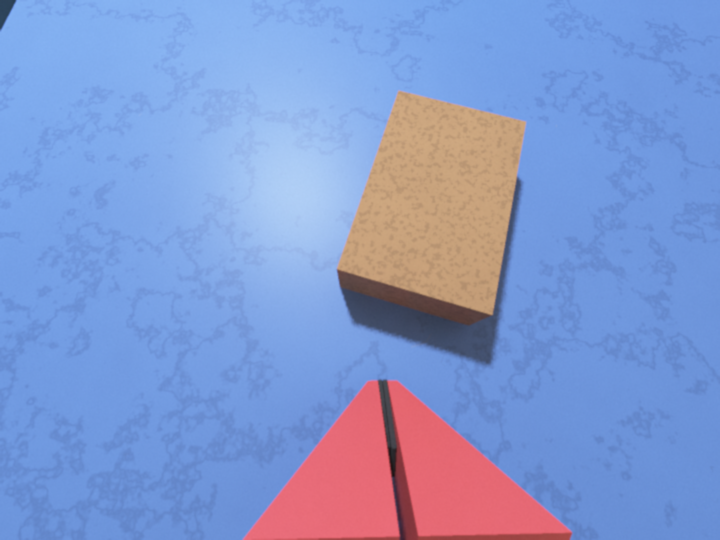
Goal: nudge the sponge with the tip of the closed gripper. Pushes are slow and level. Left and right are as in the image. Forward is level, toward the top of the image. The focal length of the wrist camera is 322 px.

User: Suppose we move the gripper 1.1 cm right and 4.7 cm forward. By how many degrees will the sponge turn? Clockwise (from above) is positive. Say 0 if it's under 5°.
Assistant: 0
